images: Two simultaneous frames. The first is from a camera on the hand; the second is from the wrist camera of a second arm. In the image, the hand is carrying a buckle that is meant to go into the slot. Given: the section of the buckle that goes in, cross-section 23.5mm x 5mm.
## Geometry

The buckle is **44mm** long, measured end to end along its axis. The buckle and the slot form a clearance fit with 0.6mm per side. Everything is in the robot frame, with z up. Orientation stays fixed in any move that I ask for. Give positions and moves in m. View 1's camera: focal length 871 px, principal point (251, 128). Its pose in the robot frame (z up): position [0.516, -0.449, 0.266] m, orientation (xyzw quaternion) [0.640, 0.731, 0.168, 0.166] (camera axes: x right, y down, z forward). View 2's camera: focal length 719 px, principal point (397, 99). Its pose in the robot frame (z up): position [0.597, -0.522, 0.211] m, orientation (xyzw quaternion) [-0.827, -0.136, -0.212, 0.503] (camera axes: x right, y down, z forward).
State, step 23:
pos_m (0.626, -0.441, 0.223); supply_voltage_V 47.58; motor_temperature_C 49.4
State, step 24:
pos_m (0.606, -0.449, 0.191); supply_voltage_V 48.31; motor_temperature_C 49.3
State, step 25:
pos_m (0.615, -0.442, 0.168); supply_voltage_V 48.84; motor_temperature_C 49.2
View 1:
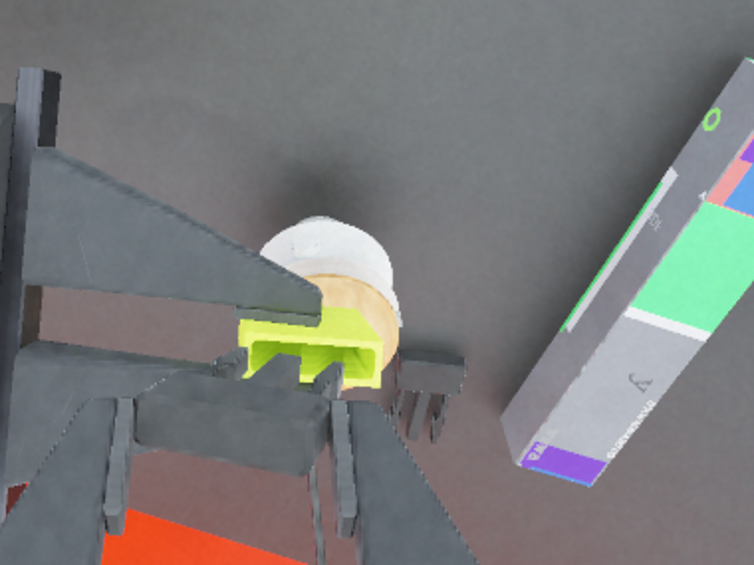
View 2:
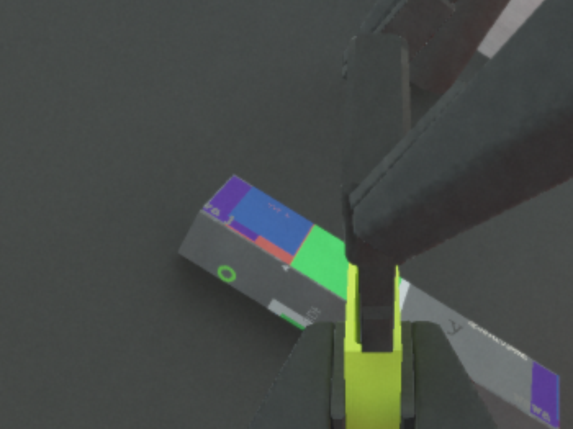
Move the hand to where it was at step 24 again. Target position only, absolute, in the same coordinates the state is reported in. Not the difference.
(0.606, -0.449, 0.191)
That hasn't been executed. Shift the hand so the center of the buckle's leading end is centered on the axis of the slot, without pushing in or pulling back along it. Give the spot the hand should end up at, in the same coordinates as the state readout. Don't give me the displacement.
(0.614, -0.437, 0.168)
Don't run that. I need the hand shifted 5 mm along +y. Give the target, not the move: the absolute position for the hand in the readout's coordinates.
(0.615, -0.437, 0.168)
